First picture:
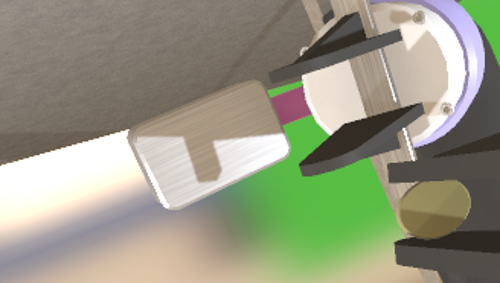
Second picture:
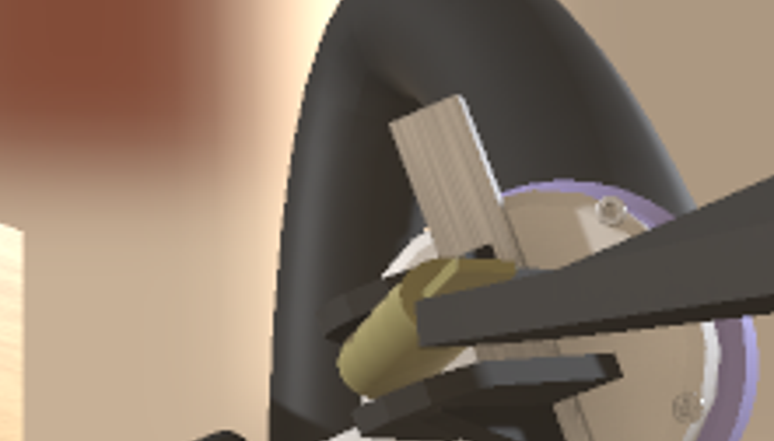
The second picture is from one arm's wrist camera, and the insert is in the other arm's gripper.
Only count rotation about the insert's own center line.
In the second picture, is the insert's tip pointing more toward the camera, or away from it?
Toward
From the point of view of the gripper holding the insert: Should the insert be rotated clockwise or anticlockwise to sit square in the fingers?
Clockwise
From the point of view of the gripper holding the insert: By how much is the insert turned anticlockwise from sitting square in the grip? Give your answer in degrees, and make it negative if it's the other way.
18
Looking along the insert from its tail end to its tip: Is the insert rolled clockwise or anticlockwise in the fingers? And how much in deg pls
Anticlockwise, 18 degrees
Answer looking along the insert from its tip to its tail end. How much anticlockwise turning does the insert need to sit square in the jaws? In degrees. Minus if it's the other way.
18
